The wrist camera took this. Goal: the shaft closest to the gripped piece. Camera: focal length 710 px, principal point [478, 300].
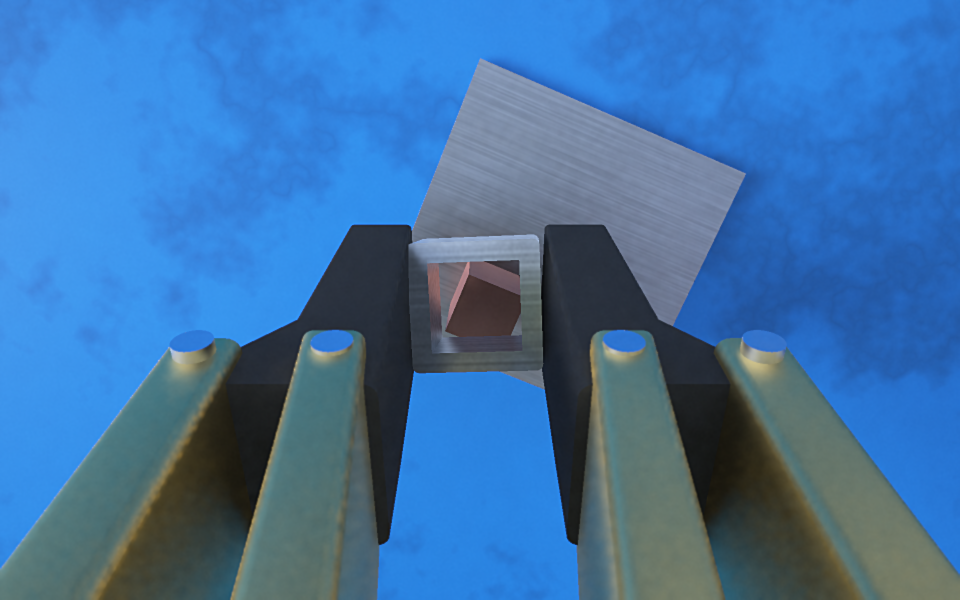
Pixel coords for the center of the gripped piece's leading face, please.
[480, 295]

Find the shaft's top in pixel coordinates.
[485, 314]

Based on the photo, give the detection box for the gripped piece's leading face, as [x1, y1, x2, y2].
[419, 234, 542, 355]

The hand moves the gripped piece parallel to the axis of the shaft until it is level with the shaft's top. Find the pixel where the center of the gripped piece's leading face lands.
[480, 291]

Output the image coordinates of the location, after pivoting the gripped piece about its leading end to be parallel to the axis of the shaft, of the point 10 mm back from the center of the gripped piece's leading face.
[481, 308]

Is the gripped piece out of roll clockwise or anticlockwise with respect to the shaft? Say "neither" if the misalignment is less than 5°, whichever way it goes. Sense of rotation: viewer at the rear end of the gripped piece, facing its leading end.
Anticlockwise

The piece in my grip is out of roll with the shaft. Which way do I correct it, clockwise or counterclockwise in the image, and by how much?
Clockwise, by 25°.

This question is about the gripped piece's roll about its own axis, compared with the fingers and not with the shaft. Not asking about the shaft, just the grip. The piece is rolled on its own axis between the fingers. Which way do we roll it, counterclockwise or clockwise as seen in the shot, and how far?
Clockwise, 2°

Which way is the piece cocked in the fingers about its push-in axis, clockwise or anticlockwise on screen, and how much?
anticlockwise, 2°

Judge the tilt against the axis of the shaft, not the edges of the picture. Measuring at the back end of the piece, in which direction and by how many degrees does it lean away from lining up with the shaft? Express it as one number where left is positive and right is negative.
+4°

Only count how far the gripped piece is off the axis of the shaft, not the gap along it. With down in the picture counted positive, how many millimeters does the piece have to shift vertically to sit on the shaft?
4 mm

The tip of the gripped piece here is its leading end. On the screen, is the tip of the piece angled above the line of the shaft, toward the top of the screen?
No

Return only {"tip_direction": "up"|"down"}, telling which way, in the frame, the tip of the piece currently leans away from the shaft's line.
{"tip_direction": "down"}
